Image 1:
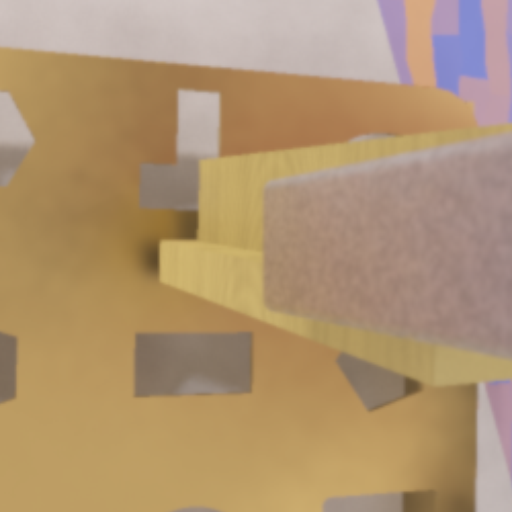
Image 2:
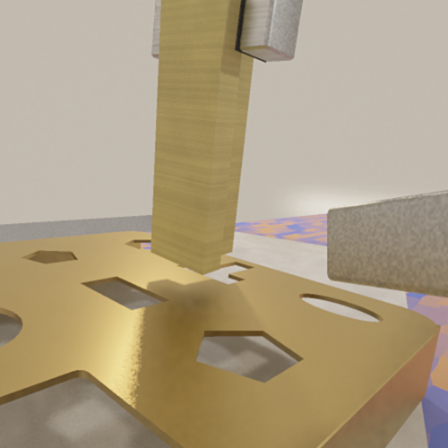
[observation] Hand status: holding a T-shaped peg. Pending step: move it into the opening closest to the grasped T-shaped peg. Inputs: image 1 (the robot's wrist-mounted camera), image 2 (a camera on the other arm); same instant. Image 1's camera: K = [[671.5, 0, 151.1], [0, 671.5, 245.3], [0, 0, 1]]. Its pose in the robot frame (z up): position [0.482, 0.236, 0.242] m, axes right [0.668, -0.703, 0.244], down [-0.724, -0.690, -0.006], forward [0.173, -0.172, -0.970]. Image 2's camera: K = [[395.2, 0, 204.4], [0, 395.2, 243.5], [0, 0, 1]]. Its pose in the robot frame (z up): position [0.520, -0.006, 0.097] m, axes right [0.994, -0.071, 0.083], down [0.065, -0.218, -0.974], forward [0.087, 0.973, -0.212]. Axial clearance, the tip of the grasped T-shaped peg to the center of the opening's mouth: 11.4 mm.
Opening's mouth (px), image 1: (199, 150)
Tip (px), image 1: (217, 220)
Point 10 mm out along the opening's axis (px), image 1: (209, 145)
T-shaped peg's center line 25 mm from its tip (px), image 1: (254, 224)
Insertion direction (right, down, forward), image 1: [-0.24, 0.01, 0.97]
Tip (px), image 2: (200, 255)
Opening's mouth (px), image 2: (224, 269)
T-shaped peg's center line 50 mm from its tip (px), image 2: (209, 157)
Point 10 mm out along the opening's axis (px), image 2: (226, 252)
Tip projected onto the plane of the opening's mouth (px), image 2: (199, 276)
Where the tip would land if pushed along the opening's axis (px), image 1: (205, 222)
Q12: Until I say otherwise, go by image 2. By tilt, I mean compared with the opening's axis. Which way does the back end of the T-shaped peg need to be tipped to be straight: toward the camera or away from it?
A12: The back end needs to be tipped away from the camera.
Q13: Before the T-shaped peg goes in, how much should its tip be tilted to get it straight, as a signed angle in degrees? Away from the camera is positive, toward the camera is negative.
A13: -6°
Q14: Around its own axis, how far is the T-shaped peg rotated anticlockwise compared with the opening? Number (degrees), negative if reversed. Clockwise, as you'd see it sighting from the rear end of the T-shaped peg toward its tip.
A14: +1
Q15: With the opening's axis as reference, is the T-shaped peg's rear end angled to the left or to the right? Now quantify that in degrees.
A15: 0 degrees
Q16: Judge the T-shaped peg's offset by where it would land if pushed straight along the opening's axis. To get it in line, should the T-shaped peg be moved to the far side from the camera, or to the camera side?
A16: To the far side from the camera, 19.1 mm.
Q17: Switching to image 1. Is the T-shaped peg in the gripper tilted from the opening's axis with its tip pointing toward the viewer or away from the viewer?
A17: Toward
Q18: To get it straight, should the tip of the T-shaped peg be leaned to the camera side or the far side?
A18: Lean it 3° to the far side.
